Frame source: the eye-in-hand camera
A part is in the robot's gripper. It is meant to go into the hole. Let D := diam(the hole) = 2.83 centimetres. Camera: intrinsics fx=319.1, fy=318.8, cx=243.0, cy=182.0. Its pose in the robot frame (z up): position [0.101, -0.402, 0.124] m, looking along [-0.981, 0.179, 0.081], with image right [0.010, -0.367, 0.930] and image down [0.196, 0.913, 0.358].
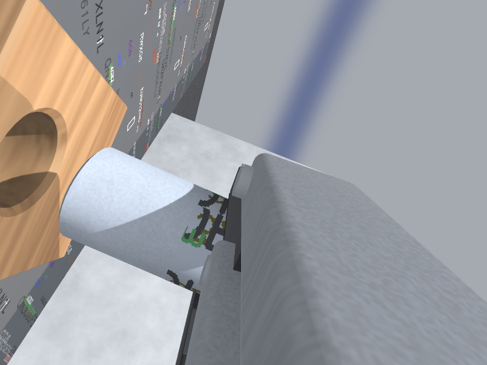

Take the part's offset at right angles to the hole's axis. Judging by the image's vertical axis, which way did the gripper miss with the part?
Down

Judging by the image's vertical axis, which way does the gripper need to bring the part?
Up

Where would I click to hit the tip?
(88, 190)

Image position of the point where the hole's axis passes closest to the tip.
(92, 184)

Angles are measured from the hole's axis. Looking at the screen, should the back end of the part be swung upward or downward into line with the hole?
upward

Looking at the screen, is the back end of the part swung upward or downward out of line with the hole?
downward

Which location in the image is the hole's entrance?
(32, 162)

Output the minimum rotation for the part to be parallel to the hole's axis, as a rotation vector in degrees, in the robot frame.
[3, -3, 0]

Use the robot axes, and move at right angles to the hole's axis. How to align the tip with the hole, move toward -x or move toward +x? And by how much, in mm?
1.9 mm -x

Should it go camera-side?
No.

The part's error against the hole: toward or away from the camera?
Toward

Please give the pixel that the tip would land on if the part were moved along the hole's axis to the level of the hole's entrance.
(27, 167)

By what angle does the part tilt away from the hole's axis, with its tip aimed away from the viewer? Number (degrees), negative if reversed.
2

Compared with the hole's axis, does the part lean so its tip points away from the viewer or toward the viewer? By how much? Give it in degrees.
2° away

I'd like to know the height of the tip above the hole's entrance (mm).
17.2

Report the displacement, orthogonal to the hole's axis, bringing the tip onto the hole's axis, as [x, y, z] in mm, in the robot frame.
[-1.9, -1.2, 0.0]
